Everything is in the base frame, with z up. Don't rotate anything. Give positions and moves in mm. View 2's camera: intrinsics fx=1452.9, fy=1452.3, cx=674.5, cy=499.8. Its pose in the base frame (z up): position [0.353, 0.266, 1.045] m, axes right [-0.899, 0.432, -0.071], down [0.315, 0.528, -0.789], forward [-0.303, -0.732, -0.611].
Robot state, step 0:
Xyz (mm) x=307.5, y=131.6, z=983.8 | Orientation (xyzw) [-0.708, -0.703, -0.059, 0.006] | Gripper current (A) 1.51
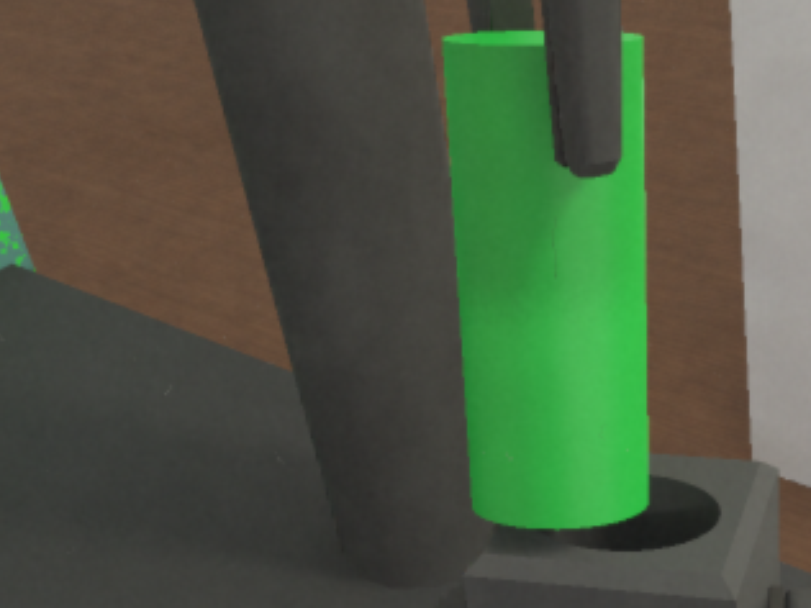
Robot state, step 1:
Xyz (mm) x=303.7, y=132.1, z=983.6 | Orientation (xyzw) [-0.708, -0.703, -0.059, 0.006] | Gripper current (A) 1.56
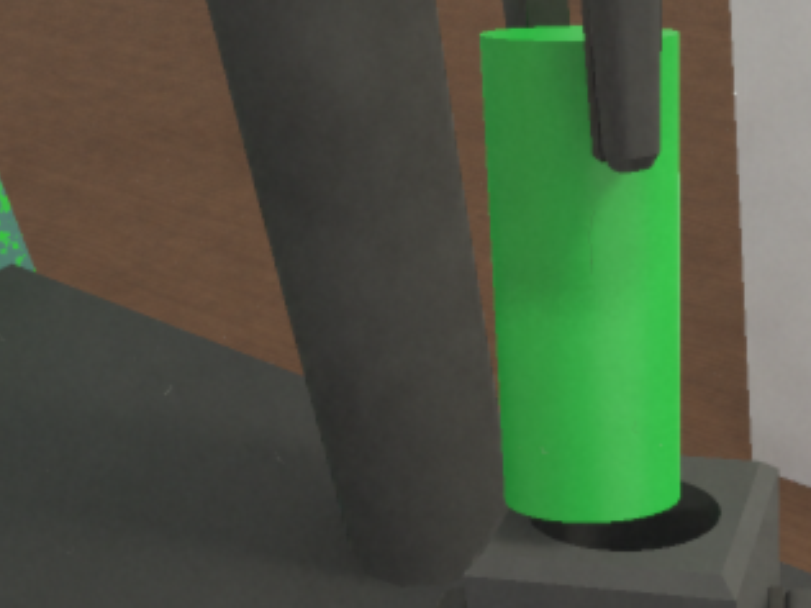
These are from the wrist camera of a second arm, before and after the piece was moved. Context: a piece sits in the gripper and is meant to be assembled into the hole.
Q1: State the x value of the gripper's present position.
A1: 303.7
